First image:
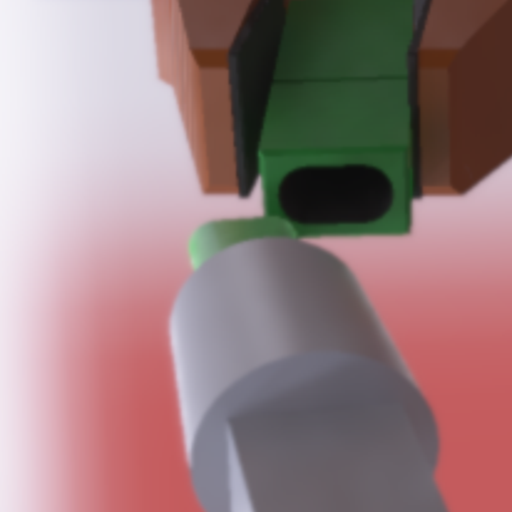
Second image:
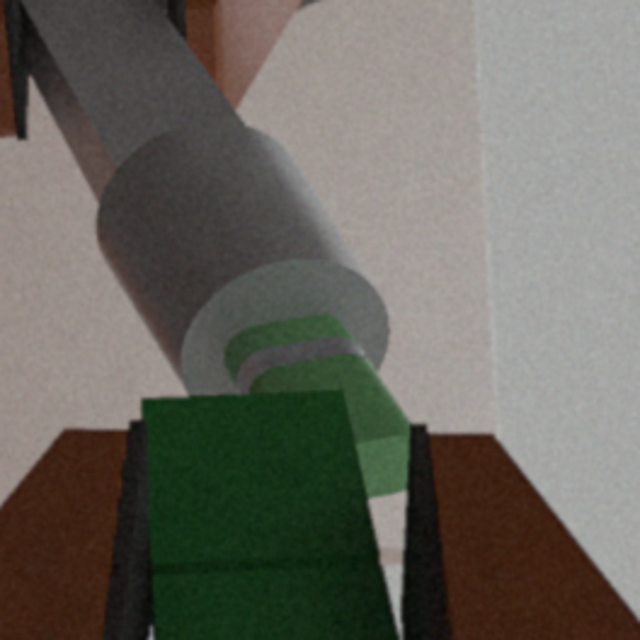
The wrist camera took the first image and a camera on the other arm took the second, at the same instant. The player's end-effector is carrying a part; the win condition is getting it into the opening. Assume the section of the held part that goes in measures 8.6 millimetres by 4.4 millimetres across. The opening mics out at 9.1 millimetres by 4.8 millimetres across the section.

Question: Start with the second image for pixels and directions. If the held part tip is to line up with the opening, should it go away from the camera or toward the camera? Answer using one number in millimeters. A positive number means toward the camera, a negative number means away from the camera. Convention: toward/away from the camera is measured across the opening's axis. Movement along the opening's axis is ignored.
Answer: 4.4
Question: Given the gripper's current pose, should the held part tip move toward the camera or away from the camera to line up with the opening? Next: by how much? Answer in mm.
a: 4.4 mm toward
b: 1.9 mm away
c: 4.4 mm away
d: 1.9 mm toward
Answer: a
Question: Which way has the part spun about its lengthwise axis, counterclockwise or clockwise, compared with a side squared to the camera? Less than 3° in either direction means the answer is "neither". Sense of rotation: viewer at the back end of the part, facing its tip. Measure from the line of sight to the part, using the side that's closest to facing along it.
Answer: Counterclockwise
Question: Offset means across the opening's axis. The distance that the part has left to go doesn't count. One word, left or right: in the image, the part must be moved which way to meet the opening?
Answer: left
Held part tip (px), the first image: (242, 242)
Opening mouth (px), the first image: (335, 194)
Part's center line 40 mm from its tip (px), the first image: (325, 485)
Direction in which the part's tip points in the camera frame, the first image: [-0.18, -0.53, 0.83]
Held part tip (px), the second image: (363, 471)
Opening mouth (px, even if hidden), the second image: (241, 444)
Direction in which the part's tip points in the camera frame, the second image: [0.28, 0.52, -0.81]
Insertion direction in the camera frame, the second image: [0.08, 0.54, -0.84]
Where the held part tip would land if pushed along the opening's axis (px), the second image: (366, 484)
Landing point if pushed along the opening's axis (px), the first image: (244, 236)
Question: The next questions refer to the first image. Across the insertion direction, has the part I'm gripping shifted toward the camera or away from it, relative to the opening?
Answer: It has shifted away from the camera.
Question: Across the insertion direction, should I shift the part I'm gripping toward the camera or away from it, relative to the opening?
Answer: I should shift it toward the camera.
